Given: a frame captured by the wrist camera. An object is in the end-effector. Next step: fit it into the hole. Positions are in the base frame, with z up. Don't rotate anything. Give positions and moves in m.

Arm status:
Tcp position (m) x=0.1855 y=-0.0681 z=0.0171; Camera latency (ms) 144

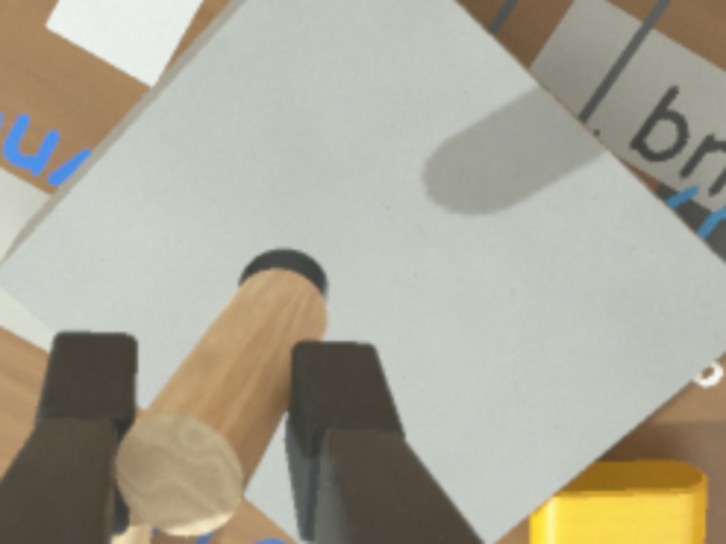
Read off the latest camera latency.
144 ms
